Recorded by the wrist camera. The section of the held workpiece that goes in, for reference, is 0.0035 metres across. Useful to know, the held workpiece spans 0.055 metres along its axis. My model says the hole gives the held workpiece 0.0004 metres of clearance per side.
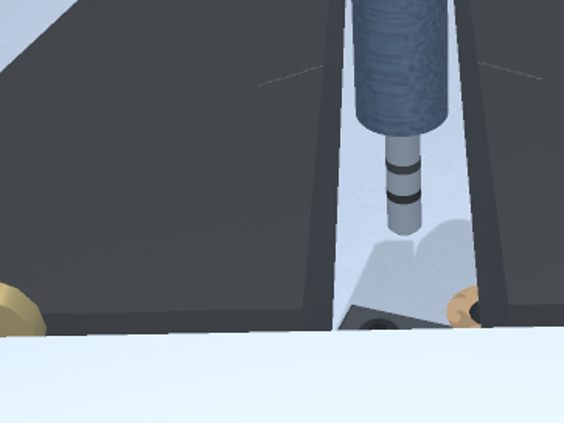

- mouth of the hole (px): (490, 312)
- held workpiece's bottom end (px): (404, 228)
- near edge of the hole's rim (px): (490, 326)
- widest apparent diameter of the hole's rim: 42 px
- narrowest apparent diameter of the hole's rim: 28 px
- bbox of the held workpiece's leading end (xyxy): [392, 221, 416, 235]
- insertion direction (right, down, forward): [0.02, 0.92, 0.39]
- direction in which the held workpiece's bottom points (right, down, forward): [0.02, 0.92, 0.39]
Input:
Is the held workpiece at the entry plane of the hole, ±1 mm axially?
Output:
no
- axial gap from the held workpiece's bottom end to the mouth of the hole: 9 mm
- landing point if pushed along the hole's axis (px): (406, 298)
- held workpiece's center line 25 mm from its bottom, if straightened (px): (399, 12)
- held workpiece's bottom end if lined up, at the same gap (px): (490, 241)
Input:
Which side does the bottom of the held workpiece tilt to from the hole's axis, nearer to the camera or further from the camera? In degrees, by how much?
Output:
0.0°
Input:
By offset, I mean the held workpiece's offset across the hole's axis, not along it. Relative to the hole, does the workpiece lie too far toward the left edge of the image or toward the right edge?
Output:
It lies too far toward the left edge.
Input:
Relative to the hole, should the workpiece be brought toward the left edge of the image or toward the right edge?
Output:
It should be brought toward the right edge.
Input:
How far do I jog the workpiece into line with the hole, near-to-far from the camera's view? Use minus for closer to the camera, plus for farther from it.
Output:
-2 mm
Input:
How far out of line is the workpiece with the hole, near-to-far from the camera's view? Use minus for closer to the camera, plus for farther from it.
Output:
+2 mm
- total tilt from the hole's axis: 0.0°
